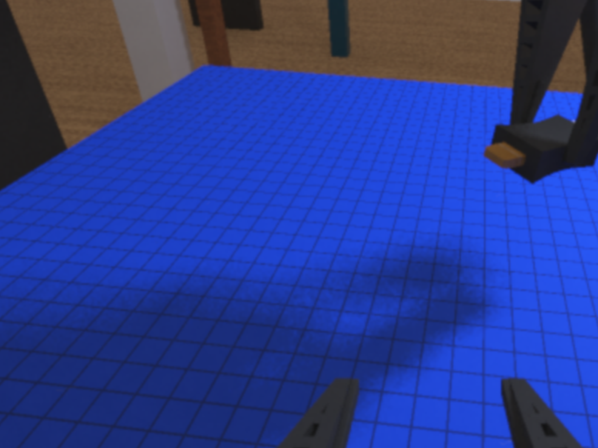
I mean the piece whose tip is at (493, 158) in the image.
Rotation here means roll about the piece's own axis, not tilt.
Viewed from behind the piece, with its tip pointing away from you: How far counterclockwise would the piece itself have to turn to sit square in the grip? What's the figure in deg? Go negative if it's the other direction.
-15
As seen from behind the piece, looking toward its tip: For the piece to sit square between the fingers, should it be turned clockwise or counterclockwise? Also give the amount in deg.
15 degrees clockwise
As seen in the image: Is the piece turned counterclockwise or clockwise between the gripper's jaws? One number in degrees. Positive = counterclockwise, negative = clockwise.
-15
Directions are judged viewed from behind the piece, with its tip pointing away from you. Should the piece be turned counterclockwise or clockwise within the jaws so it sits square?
clockwise
